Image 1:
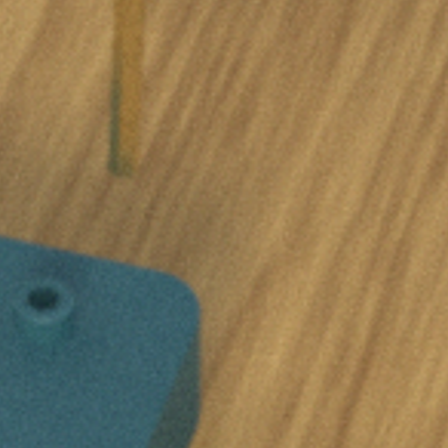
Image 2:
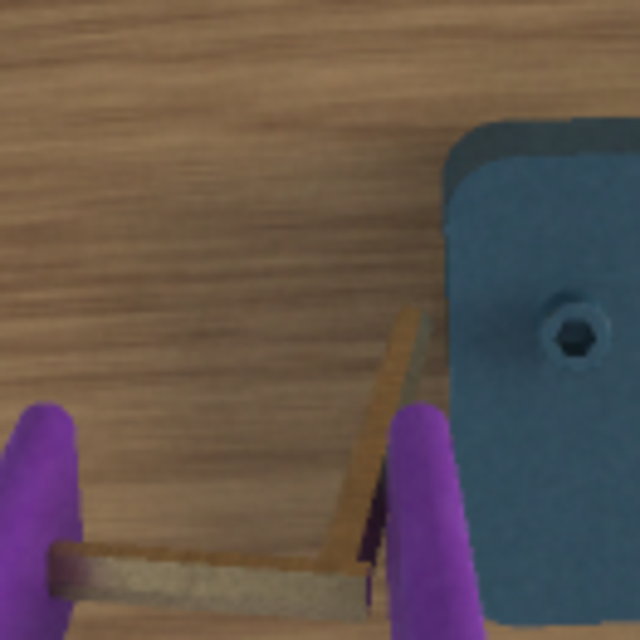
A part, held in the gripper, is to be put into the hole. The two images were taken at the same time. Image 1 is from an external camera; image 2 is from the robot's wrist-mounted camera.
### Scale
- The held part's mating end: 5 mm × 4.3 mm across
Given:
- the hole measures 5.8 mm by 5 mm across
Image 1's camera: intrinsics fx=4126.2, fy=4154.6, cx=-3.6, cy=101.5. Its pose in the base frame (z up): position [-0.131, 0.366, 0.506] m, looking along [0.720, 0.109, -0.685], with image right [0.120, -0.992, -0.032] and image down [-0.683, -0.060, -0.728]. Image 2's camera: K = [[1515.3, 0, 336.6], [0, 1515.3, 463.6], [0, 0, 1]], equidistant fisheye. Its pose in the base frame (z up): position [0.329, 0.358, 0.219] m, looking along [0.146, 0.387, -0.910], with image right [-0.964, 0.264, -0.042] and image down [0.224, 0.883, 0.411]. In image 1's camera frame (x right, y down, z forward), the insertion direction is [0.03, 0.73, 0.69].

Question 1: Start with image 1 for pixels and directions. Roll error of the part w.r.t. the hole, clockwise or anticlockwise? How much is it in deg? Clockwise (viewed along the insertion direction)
Hard to tell from this view: somewhere between 22° clockwise and 9° anticlockwise. I'd look again from closer, or from another side.

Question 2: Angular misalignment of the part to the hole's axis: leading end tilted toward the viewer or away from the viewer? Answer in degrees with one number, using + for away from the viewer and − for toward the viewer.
-5

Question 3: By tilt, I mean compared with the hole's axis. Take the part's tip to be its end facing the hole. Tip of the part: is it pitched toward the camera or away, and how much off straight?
Toward, 5°

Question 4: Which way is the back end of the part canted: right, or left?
It's canted right.

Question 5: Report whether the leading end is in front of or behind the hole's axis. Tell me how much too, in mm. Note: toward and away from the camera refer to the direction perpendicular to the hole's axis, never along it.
18.0 mm behind
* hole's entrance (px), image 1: (43, 298)
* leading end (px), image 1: (123, 170)
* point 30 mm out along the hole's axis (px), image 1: (39, 163)
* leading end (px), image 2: (413, 322)
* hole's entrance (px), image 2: (575, 338)
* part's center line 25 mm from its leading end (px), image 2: (393, 394)
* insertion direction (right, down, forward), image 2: [0.04, -0.41, 0.91]
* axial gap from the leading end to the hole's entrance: 10.4 mm
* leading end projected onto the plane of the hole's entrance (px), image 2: (412, 296)
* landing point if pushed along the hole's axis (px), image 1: (123, 216)

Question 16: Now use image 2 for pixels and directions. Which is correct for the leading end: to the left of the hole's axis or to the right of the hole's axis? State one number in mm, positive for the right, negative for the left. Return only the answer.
-20.2

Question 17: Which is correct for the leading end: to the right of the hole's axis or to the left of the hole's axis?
left
